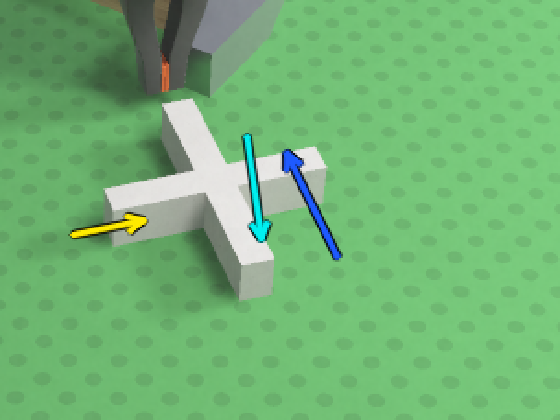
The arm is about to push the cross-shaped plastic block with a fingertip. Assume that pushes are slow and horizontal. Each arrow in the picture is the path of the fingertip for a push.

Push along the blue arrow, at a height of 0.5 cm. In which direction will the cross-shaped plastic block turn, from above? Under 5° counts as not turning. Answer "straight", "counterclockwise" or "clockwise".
counterclockwise
